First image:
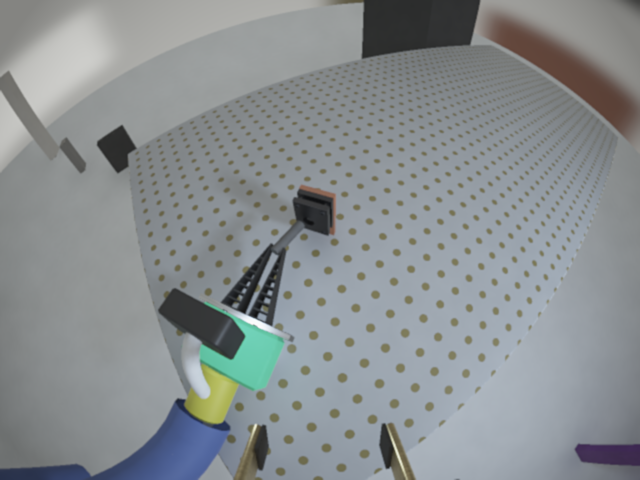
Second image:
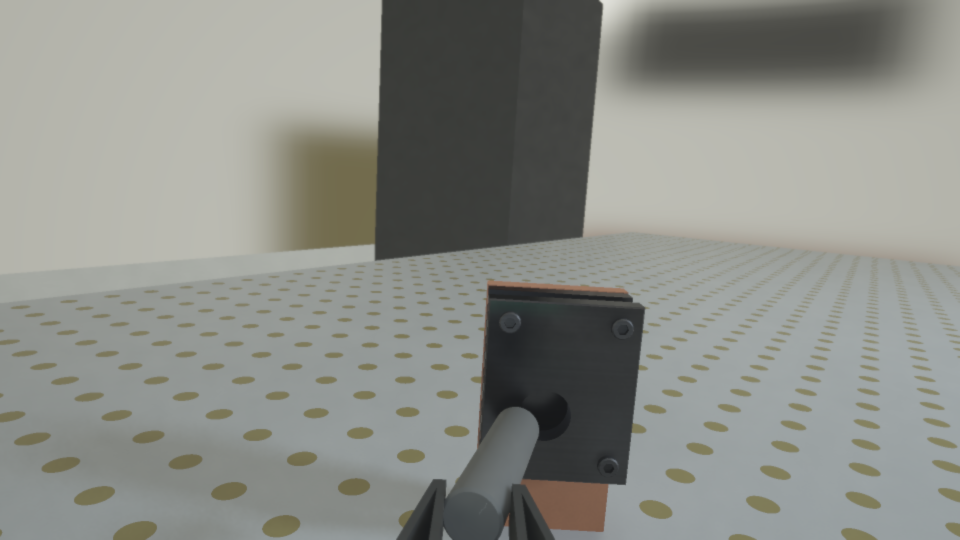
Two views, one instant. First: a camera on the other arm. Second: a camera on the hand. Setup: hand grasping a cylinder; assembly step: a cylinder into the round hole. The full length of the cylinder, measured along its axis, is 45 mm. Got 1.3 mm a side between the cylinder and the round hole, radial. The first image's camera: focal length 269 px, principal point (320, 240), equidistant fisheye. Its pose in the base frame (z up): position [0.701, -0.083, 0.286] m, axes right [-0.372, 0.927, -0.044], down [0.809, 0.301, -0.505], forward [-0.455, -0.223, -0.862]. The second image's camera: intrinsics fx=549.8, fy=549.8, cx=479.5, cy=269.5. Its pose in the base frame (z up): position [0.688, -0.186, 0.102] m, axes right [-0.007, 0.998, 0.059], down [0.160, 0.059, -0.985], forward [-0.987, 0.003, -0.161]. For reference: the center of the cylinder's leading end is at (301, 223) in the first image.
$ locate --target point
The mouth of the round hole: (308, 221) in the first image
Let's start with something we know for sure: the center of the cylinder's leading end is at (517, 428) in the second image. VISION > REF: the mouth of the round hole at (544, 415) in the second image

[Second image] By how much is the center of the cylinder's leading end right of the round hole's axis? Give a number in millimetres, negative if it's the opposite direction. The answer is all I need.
-7.3
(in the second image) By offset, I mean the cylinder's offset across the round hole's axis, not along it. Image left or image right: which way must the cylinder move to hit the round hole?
Image right
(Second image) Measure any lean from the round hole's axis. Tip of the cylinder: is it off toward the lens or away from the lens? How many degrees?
Away from the lens, 8°
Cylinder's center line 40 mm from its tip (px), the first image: (277, 248)
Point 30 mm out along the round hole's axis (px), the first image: (297, 243)
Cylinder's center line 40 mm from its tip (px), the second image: (477, 507)
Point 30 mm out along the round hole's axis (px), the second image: (560, 478)
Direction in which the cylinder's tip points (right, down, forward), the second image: [0.24, -0.07, 0.97]
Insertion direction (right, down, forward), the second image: [0.01, -0.16, 0.99]
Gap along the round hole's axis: 4.7 mm
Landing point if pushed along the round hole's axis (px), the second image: (516, 419)
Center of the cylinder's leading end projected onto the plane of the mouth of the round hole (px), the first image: (302, 220)
